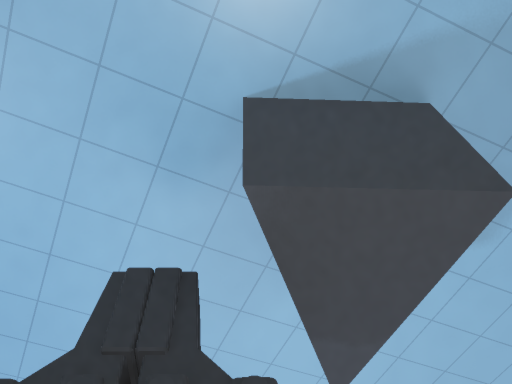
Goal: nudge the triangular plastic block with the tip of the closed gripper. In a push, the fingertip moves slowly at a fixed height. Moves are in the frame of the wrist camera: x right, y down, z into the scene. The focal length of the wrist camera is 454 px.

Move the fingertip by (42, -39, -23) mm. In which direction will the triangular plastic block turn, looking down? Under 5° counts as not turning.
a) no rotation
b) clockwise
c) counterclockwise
b

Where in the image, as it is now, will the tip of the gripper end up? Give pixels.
(365, 101)

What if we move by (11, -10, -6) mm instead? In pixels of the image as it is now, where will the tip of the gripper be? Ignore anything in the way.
(201, 250)

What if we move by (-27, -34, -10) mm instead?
(20, 140)

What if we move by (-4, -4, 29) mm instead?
(166, 255)
